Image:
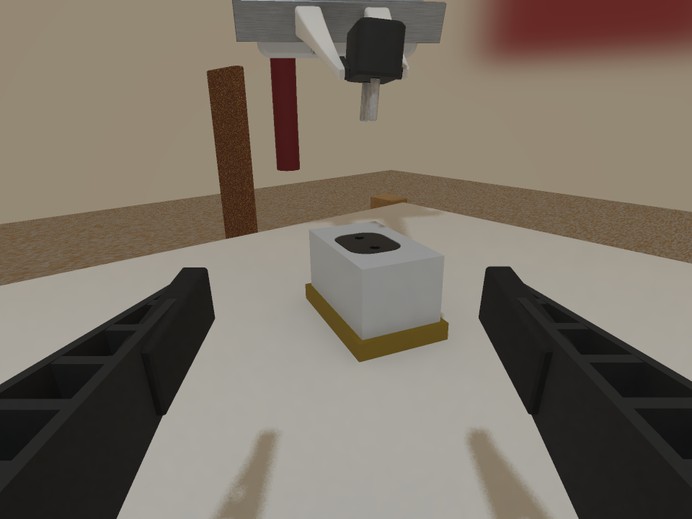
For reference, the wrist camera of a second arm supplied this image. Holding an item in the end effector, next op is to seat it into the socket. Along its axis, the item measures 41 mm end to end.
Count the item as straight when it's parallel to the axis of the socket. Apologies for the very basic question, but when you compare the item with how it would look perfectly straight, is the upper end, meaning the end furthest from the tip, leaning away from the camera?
Yes
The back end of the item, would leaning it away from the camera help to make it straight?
No
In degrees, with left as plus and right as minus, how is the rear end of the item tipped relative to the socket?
-5°
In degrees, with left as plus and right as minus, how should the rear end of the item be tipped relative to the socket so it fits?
+5°
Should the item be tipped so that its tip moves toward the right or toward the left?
Its tip should move toward the right.
